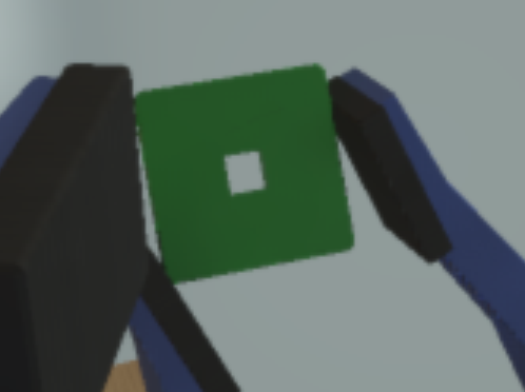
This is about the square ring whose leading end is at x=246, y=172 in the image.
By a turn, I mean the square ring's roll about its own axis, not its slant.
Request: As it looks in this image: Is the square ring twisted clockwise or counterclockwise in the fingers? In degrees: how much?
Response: clockwise, 23°

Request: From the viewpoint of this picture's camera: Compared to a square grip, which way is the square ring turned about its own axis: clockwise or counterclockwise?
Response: clockwise
